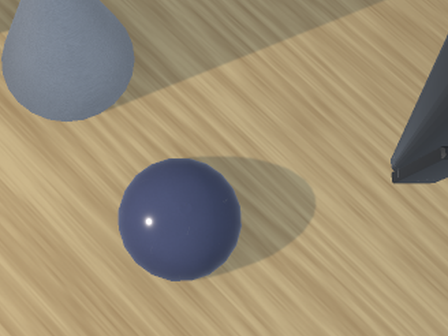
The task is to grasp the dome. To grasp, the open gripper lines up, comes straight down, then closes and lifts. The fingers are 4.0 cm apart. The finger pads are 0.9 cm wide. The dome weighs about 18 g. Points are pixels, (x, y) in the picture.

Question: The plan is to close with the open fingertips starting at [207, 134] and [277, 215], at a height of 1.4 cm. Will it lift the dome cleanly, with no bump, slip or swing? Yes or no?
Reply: No
